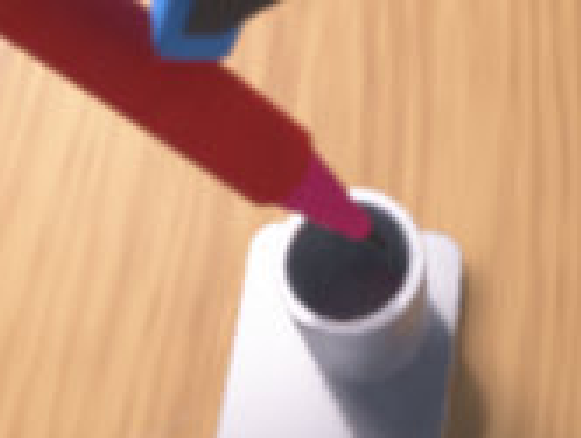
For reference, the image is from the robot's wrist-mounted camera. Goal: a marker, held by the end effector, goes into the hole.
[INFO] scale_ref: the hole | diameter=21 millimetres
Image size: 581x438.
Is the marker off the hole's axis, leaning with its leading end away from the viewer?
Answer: No

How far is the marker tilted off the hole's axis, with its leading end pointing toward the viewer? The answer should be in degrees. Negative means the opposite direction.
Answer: 13

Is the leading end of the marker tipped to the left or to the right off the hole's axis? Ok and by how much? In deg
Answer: 26° right

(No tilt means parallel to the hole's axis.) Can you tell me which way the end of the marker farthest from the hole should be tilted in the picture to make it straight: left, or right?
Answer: Right
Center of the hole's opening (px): (347, 259)
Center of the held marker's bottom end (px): (385, 245)
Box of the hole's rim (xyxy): [286, 201, 410, 320]
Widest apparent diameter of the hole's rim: 125 px
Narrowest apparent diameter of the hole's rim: 116 px
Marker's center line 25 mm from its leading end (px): (292, 176)
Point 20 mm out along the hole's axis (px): (332, 210)
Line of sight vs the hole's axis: 22°
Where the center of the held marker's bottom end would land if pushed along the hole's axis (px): (387, 254)
